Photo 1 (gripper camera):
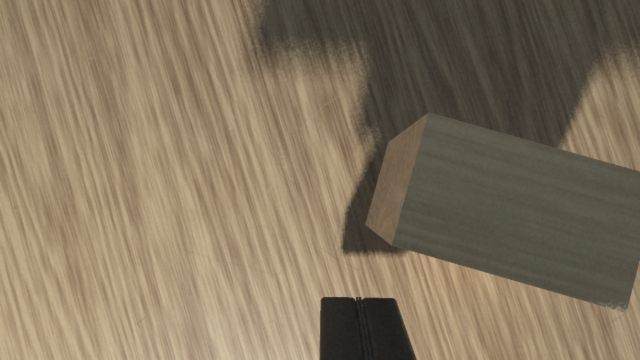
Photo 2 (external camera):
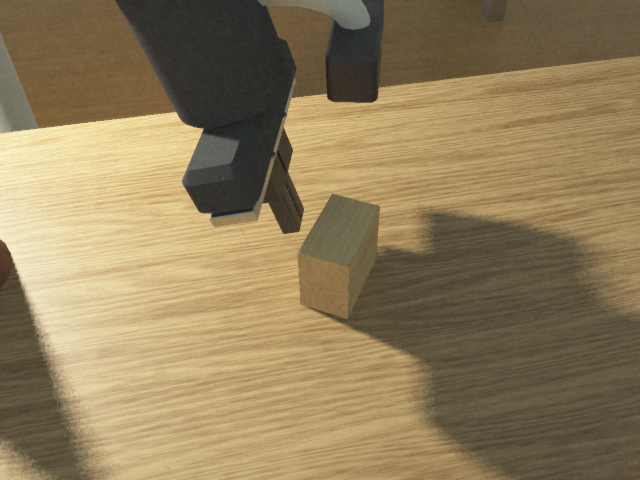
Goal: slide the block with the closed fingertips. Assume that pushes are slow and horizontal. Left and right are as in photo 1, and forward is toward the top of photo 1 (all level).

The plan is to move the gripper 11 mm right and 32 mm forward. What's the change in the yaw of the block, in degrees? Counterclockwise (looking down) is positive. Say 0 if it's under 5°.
-30

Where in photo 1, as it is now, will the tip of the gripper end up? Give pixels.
(395, 193)

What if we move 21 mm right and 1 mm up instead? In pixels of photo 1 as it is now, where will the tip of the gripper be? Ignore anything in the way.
(437, 315)

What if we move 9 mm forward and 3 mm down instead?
(356, 278)

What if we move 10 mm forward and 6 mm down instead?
(355, 271)

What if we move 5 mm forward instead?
(357, 294)

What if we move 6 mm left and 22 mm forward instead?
(334, 230)
